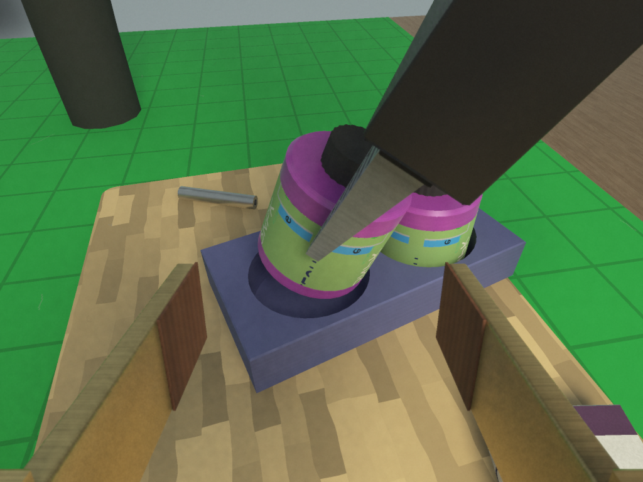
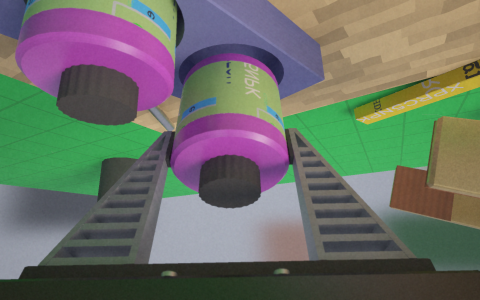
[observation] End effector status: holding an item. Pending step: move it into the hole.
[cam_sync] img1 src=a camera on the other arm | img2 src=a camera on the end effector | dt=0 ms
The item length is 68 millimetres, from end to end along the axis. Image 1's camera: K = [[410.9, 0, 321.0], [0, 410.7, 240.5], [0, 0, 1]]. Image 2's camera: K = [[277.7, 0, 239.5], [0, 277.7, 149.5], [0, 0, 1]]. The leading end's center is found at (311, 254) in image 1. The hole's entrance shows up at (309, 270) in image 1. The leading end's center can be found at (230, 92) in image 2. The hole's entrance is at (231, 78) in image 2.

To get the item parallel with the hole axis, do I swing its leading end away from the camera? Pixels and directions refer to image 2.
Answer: no
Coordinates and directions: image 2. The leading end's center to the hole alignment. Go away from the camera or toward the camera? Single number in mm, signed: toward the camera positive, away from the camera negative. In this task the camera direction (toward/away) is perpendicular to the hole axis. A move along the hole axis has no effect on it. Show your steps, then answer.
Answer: Image 2: leading end at (230, 92), hole at (231, 78)
Image 1: leading end at (311, 254), hole at (309, 270)
Let g be the gap along the axis, d the offset away from image 2's camera, and s the offset to the right in image 2
s ≈ -0.7 mm
In image 2 it looks 8.5 mm out along the axis: 0.85 g + 0.53 d = 8.5
In image 1 it looks 1.5 mm across the axis (right is positive): -0.92 d - 0.38 s = 1.5
Solving: g = 10.8 mm, d = -1.3 mm
Answer: -1.3
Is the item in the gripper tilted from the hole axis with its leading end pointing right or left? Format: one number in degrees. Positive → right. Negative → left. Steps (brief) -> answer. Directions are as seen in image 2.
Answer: Leading end at (230, 92)
50 mm back along its center line: (230, 161)
If it were straight, that would be at (233, 175)
The difference has a component of 2.3 px left
At about 1.95 px/mm, that's 2.3 / 1.95 = 1.2 mm
Its tail end leans asin(1.2 / 50) = 1° that way, so its leading end points right
Answer: +1
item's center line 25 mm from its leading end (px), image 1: (327, 220)
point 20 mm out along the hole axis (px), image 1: (307, 241)
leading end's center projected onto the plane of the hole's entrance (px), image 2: (230, 76)
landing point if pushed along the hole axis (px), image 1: (311, 269)
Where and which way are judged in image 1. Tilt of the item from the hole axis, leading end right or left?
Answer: left
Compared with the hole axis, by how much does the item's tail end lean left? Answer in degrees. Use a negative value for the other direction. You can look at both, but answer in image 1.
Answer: -19
